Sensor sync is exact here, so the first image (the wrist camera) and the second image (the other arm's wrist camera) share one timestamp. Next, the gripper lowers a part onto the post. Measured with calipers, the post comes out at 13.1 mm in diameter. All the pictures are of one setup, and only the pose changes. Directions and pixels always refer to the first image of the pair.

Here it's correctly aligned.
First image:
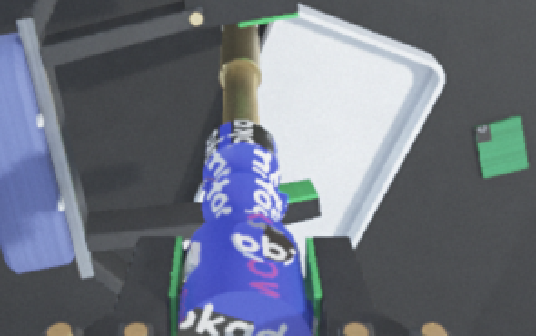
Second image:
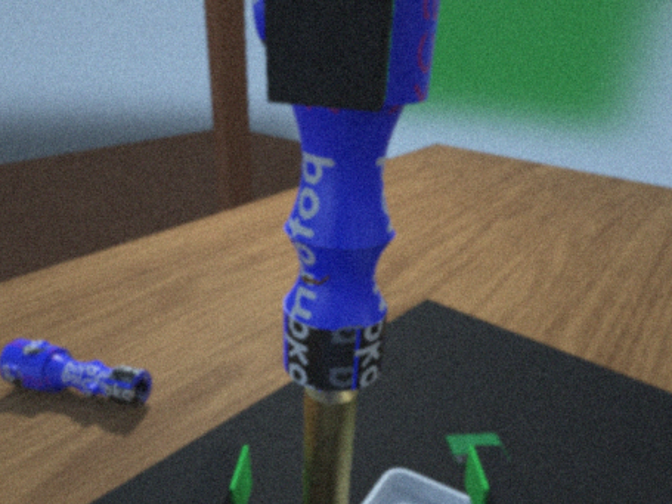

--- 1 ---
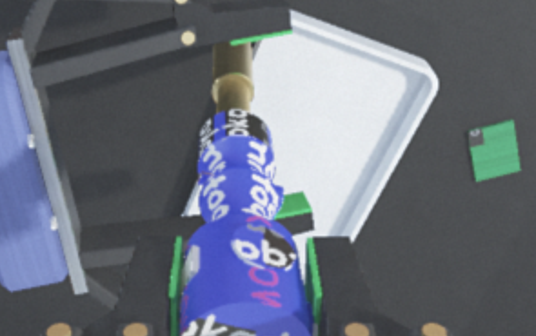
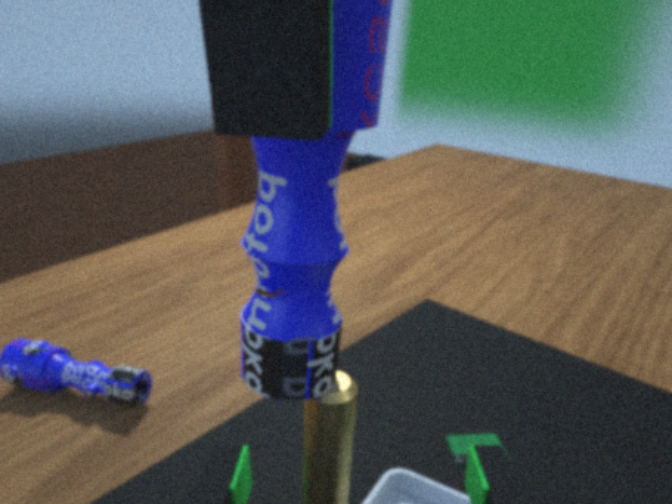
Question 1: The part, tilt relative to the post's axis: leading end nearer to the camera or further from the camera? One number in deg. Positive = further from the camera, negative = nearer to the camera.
-2

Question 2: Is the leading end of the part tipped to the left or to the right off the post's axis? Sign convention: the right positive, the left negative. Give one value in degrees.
-1

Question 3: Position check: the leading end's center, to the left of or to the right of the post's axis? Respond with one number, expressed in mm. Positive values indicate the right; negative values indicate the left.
0.5
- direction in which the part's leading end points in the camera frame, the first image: [-0.02, -0.48, 0.88]

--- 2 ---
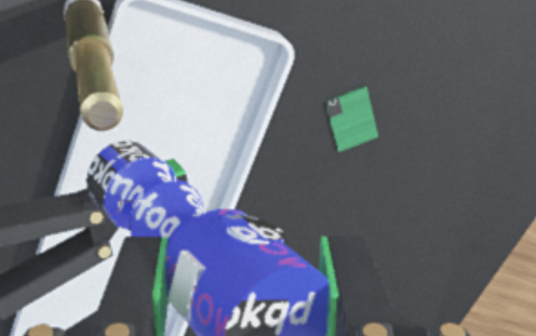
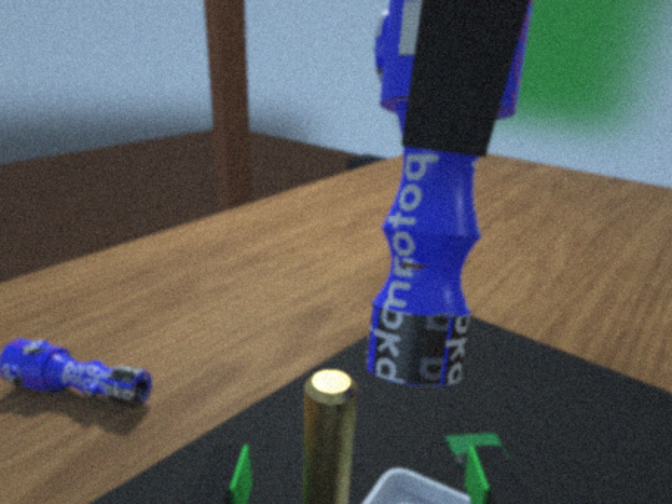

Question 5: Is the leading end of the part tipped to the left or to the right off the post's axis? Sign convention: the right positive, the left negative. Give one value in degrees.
-17

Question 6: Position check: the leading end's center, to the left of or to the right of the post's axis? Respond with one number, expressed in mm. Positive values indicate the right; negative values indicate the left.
1.8
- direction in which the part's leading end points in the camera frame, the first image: [-0.51, -0.31, 0.81]
